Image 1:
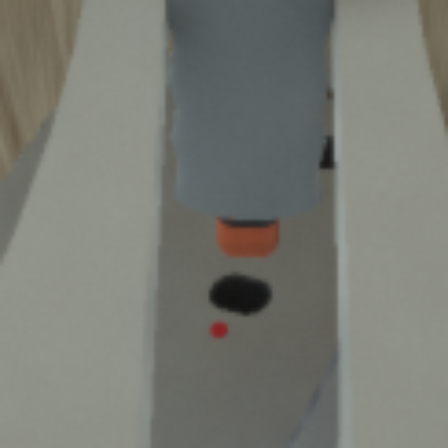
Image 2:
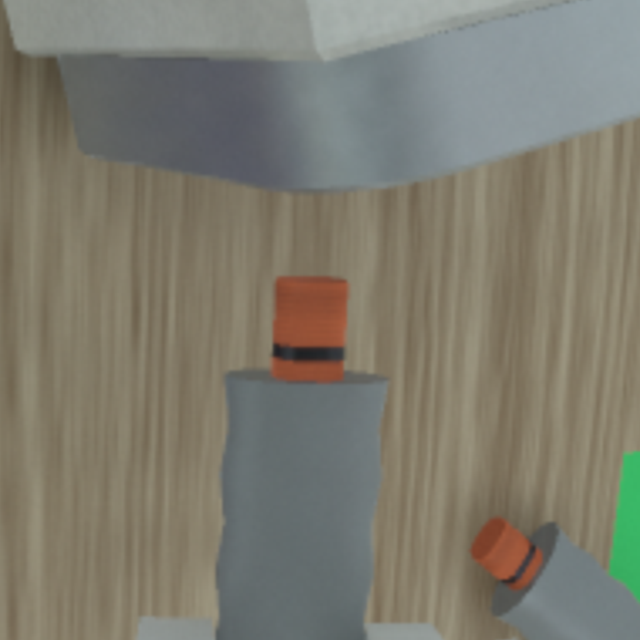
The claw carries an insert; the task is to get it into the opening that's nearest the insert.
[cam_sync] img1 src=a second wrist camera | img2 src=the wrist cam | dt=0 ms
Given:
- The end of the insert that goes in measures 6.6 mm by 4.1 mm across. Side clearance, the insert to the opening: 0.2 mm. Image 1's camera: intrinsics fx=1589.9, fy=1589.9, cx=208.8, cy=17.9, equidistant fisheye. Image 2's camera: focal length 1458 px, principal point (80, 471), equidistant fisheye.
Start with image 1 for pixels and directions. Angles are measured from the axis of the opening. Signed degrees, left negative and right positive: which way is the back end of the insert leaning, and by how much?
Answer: +11°
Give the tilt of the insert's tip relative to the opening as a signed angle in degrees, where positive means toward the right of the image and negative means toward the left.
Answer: -11°
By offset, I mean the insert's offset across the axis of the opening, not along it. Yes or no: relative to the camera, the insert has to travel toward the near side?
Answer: No
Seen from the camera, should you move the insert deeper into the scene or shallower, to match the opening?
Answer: Deeper
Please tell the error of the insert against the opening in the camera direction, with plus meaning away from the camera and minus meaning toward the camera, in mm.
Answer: -3.7 mm
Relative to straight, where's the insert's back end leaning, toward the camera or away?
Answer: It's leaning toward the camera.
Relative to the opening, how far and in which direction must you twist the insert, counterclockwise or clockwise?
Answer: Twist it 23° clockwise.
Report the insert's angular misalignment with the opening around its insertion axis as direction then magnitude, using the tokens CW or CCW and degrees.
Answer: CCW 23
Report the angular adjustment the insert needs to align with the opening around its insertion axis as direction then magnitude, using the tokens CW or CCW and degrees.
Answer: CW 23
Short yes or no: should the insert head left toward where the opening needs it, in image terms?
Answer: Yes
